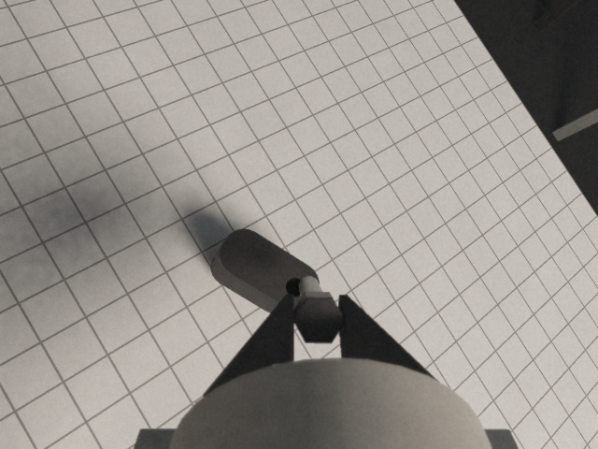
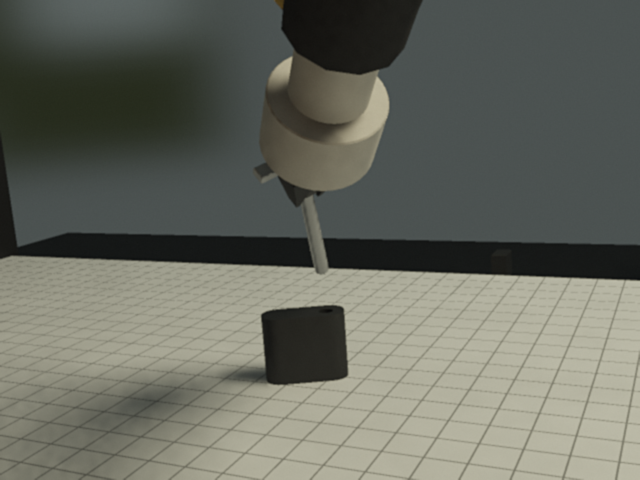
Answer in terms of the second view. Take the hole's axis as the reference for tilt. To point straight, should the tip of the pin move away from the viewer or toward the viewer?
toward

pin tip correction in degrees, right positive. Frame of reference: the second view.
-6

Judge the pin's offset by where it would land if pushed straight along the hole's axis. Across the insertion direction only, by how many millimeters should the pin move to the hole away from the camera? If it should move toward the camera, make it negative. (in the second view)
+3.0 mm
